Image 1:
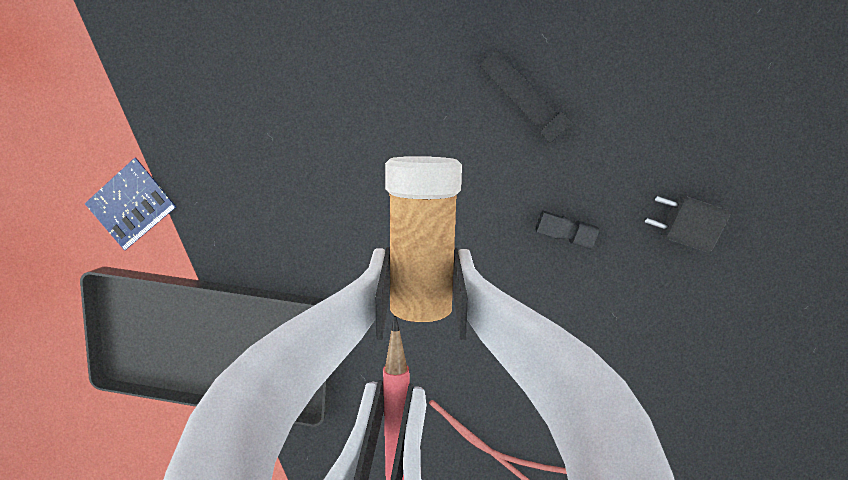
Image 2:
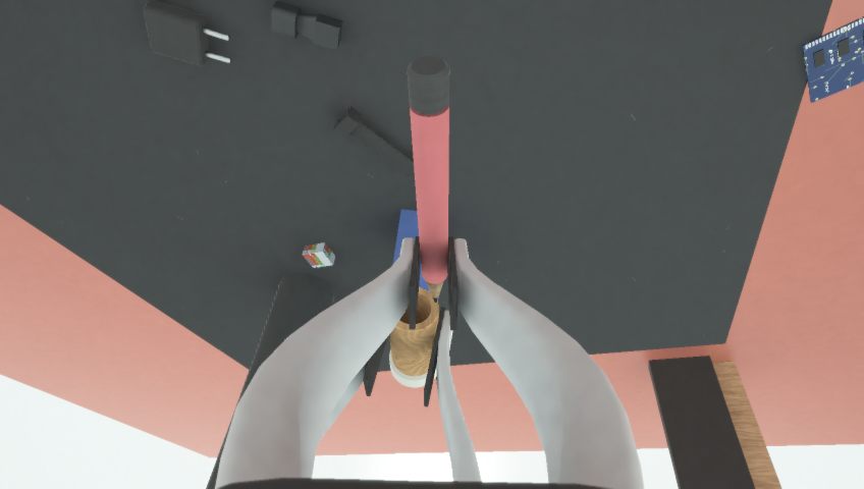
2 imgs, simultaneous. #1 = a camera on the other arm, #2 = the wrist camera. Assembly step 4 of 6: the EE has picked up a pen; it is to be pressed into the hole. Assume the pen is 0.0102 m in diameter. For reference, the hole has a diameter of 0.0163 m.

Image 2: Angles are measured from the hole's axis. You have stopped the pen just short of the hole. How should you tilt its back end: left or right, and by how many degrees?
Right, 2°
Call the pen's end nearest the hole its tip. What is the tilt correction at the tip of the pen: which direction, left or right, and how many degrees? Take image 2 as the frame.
Left, 2°
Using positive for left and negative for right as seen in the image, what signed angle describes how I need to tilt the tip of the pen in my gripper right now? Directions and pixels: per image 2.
2°
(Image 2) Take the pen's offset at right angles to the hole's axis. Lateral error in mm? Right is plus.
9.9 mm
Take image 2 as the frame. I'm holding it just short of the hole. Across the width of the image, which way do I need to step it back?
To the left.
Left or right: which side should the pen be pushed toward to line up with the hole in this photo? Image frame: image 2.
left
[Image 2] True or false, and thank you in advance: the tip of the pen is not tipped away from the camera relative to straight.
False
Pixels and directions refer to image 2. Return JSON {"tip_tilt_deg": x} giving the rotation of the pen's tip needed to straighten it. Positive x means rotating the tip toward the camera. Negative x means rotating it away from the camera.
{"tip_tilt_deg": 3}
